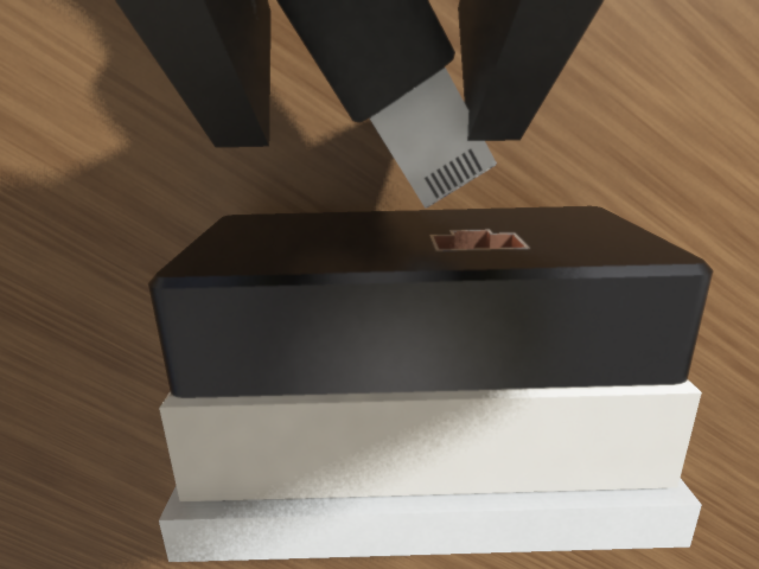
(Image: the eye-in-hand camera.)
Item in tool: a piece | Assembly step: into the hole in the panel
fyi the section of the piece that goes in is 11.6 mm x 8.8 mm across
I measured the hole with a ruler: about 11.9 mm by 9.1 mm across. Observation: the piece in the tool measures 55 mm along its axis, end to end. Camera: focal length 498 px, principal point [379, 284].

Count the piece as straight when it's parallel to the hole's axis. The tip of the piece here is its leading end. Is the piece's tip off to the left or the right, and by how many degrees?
The right, 30°

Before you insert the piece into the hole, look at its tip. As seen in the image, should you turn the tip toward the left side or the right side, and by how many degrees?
The left side, 30 degrees

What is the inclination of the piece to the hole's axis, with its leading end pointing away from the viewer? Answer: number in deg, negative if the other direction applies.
9

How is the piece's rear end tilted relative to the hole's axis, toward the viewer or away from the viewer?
toward

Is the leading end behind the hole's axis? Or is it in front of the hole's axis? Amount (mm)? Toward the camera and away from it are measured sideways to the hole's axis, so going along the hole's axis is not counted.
behind, 5 mm

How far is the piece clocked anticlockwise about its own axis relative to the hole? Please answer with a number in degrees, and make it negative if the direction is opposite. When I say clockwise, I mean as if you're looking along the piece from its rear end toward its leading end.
0
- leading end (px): [456, 182]
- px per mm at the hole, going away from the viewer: 2.0
